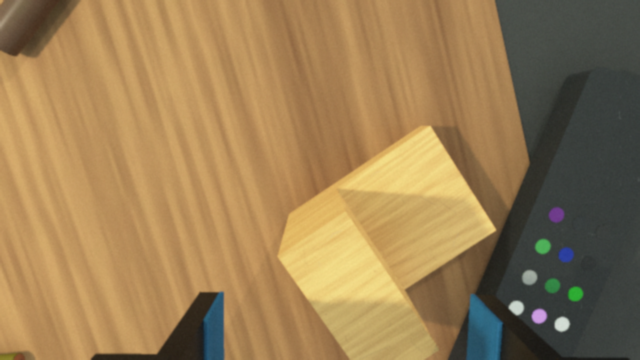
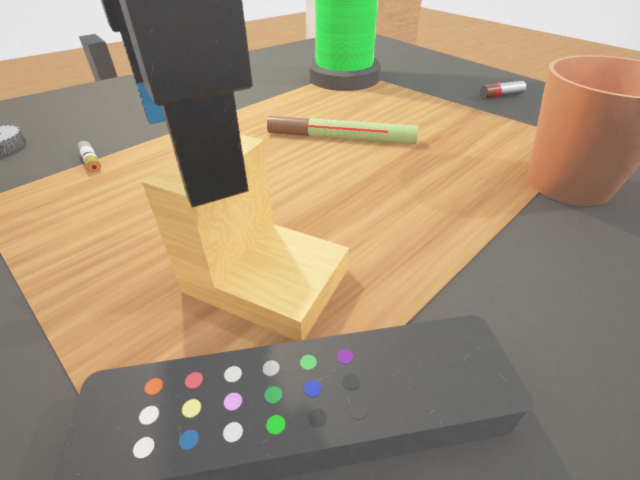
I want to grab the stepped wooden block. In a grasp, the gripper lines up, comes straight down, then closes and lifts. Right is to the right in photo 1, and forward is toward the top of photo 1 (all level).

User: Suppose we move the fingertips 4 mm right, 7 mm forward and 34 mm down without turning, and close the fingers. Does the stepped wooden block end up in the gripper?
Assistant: Yes
